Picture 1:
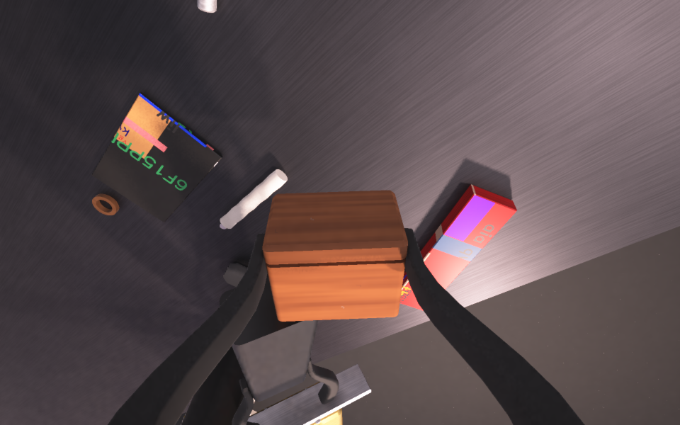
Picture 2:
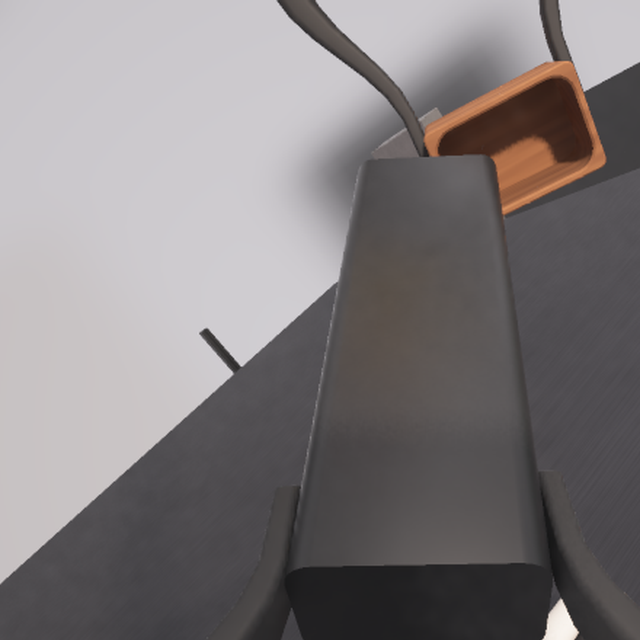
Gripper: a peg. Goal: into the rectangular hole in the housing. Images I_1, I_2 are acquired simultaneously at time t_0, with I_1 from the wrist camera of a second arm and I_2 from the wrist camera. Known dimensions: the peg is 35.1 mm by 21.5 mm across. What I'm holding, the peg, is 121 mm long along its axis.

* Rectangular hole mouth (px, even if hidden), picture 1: [337, 287]
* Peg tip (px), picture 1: [271, 303]
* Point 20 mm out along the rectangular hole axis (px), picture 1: [338, 320]
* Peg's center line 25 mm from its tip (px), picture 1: [272, 325]
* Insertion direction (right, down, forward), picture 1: [-0.02, -0.79, -0.61]
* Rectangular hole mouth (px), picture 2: [515, 150]
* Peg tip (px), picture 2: [428, 197]
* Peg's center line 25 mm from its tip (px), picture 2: [427, 247]
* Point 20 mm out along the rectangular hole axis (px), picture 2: [525, 159]
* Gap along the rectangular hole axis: 7.0 mm
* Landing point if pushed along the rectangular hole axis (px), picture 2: [428, 193]
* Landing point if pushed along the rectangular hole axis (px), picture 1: [268, 291]
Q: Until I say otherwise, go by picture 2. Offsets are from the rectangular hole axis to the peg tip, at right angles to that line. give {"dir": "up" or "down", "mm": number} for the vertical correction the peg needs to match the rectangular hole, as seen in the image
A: {"dir": "up", "mm": 10.6}
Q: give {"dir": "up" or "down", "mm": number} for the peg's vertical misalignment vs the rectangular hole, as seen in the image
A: {"dir": "down", "mm": 10.6}
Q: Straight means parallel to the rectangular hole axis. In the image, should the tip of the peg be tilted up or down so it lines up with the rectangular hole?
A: down
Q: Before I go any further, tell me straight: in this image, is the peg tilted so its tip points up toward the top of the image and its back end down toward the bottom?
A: Yes
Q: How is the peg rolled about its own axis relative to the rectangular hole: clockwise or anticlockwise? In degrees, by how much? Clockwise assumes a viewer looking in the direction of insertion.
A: 23° clockwise
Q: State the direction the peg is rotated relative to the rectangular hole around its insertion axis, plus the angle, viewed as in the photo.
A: clockwise, 23°
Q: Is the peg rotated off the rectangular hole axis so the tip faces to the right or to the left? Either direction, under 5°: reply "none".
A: none
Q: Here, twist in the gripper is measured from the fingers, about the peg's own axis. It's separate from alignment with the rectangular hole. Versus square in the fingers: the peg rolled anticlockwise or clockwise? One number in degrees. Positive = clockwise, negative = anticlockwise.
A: -1
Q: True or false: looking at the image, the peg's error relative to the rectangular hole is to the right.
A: False
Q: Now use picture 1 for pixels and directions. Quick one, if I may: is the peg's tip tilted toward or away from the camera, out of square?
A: Toward
